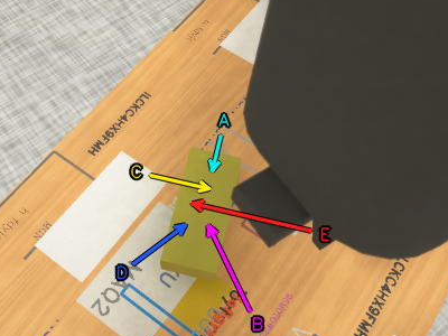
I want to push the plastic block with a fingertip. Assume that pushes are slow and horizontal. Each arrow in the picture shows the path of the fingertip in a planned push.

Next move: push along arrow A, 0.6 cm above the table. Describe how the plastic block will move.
It slides along with almost no turn.
